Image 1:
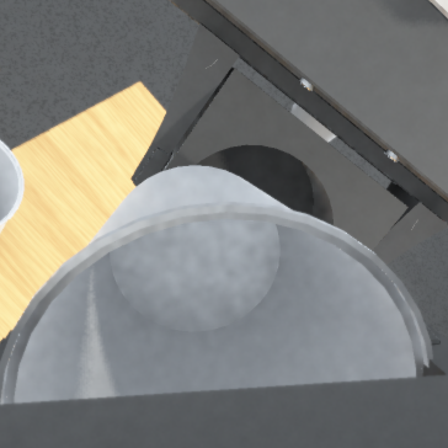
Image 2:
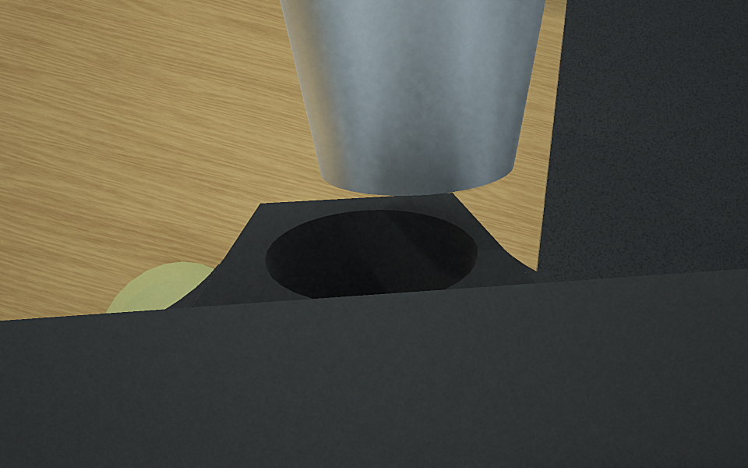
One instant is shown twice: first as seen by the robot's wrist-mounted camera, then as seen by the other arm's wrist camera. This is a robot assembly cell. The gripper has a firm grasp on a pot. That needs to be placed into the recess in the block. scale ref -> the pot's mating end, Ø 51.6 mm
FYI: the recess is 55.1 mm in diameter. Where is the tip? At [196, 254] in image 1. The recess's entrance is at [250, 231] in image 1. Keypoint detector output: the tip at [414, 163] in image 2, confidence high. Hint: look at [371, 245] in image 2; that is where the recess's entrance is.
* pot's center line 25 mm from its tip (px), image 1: [202, 284]
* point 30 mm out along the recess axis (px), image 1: [260, 260]
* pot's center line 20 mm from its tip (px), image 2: [412, 85]
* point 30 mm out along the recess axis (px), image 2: [366, 128]
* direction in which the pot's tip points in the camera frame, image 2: [0.07, 0.90, 0.44]
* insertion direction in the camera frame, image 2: [0.03, 0.91, 0.41]
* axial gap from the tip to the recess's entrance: 18.5 mm
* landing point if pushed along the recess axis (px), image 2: [413, 225]
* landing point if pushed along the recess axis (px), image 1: [196, 236]
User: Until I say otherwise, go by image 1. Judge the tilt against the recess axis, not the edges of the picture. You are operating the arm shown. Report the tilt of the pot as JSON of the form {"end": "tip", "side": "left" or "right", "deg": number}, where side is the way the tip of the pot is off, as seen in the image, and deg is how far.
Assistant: {"end": "tip", "side": "left", "deg": 3}
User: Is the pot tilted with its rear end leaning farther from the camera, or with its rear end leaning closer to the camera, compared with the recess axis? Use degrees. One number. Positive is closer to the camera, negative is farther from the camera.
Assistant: 0
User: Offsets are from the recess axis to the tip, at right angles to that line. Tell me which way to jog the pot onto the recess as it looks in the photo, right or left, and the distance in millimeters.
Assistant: Right, 17.6 millimeters
